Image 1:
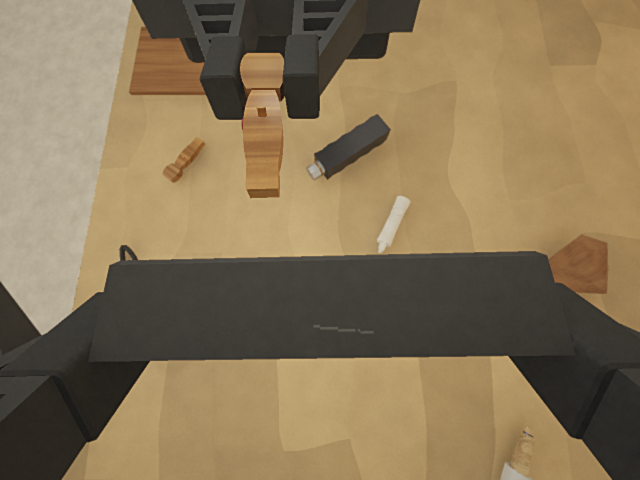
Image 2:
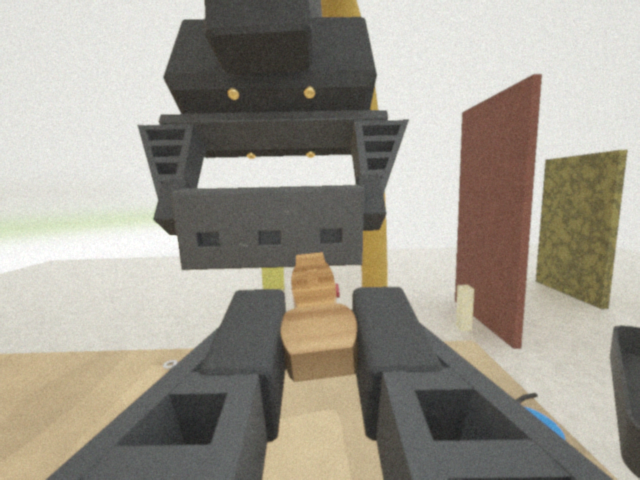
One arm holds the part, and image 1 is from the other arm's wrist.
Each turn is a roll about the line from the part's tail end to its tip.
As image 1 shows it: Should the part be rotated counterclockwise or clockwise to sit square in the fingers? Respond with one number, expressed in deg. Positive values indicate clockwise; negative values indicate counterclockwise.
-4
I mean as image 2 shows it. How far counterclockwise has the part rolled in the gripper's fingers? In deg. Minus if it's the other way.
4
